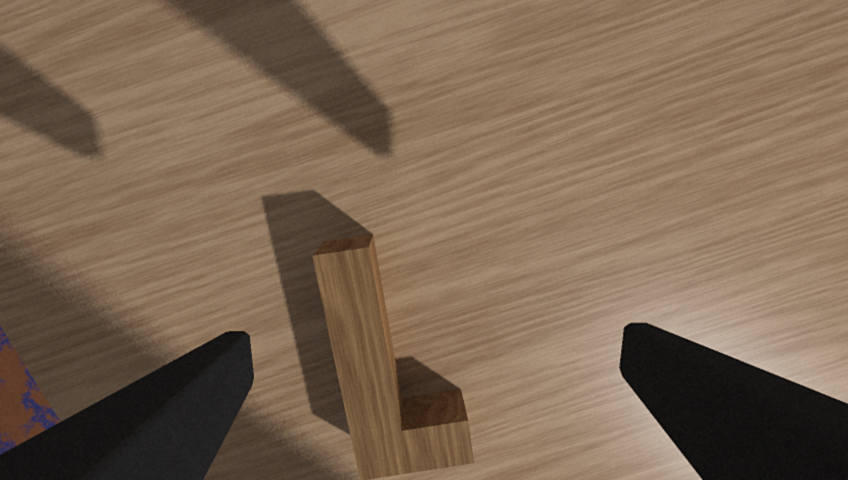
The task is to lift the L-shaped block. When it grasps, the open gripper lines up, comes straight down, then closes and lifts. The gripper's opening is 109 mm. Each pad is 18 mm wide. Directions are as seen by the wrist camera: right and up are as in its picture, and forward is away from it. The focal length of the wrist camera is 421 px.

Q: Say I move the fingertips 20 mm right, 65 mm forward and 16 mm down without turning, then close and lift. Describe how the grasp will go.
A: A finger hits the L-shaped block on the way in.

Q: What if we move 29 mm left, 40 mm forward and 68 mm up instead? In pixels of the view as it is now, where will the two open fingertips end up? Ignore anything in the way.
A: (220, 149) and (501, 148)

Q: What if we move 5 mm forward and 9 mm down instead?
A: (259, 382) and (613, 373)
